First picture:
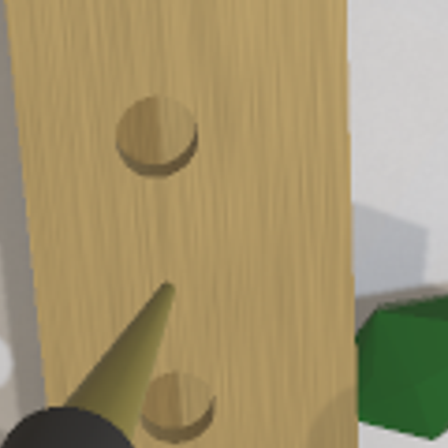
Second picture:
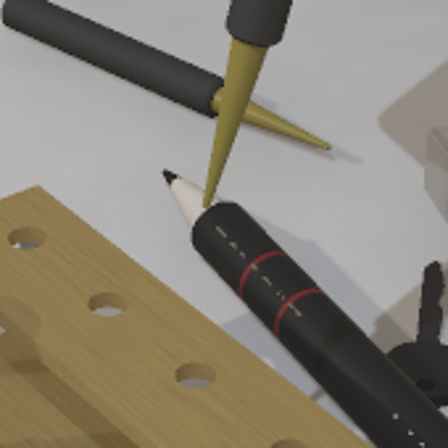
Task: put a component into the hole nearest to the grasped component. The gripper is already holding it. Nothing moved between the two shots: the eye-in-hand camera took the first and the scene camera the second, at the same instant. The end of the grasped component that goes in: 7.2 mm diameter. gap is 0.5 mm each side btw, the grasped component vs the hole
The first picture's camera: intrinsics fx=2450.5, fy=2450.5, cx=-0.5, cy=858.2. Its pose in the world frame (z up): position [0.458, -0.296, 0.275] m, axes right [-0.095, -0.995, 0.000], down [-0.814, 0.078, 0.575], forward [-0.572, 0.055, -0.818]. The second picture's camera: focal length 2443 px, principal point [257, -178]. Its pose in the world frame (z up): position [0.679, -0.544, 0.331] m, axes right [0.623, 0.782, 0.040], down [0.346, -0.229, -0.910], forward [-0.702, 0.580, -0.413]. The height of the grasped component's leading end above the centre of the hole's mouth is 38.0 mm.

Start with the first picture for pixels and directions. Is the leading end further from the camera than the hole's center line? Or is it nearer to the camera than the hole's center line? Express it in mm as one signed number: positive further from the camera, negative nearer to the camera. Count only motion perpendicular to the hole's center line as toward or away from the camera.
0.1
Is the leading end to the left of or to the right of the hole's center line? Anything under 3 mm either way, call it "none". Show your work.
Leading end at [167, 290], hole at [157, 137]
Gap along the axis ≈ 38.0 mm
Pushed straight in, it lands at [145, 140]
Its miss has a component of 11.6 px to the left
Scale that way ≈ 10.32 px/mm
Offset = 11.6 / 10.32 = 1.1 mm
Final answer: none
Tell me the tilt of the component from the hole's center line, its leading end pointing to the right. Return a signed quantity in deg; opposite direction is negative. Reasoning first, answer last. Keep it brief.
Leading end at [167, 290]
20 mm back along its center line: [117, 386]
If it were straight, that would be at [181, 389]
The difference has a component of 63.6 px to the left
At about 12.83 px/mm, that's 63.6 / 12.83 = 5.0 mm
Its tail end leans asin(5.0 / 20) = 14° that way, so its leading end points to the right
Final answer: 14
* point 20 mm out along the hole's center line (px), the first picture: [168, 210]
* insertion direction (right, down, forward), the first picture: [0.00, -0.57, 0.82]
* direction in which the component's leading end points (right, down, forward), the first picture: [0.25, -0.56, 0.79]
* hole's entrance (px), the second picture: [195, 375]
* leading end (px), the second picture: [205, 206]
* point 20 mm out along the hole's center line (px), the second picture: [198, 289]
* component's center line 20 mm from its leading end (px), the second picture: [232, 110]
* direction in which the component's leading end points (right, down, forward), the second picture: [-0.25, 0.93, 0.27]
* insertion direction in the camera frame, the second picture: [-0.04, 0.91, 0.41]
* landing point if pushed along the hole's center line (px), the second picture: [199, 372]
